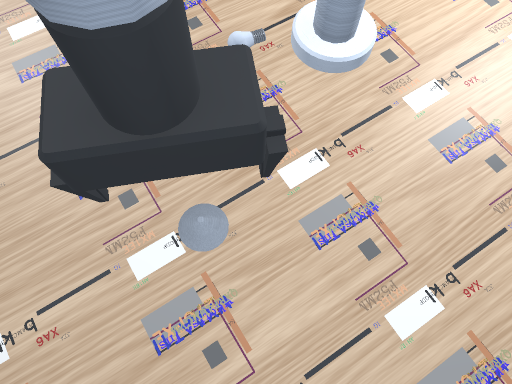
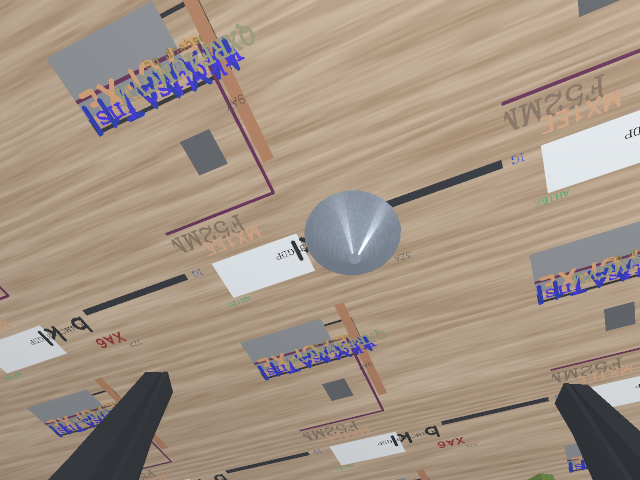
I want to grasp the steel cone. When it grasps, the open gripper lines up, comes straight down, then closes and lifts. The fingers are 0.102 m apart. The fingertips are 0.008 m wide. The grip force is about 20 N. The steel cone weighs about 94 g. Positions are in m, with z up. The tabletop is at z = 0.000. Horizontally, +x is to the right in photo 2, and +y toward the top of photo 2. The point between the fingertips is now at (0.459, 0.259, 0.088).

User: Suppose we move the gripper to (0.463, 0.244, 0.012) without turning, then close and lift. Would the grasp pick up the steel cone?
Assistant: No

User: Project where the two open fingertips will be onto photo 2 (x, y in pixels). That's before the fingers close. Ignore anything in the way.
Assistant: (246, 270) and (471, 275)

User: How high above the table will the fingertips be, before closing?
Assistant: 0.012 m

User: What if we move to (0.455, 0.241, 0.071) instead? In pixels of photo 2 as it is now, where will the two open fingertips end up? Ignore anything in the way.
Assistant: (188, 375) and (502, 384)

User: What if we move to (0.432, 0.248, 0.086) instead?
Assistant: (87, 400) and (446, 411)
